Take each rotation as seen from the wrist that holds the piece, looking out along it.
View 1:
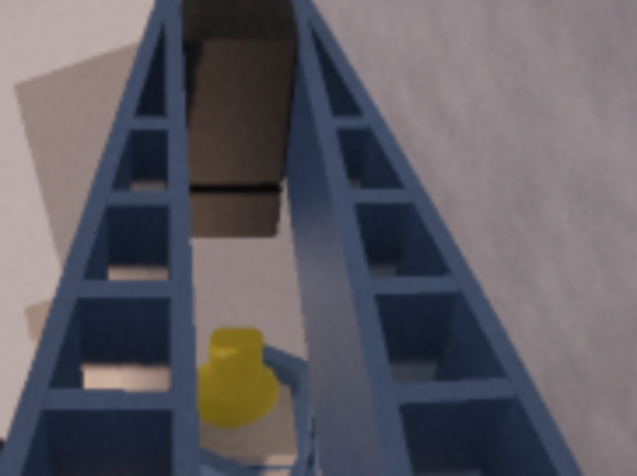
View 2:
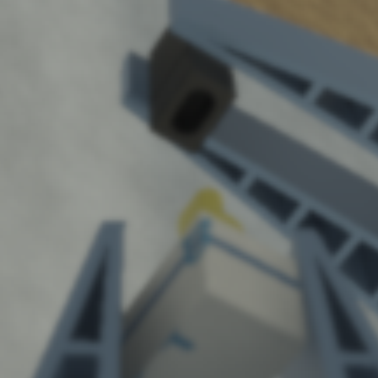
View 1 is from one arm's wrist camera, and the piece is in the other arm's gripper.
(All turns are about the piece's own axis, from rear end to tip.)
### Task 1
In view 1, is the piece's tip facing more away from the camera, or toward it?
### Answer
Toward
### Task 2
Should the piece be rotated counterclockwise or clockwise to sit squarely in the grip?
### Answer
Counterclockwise
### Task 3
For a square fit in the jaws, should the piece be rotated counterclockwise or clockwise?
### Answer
Counterclockwise
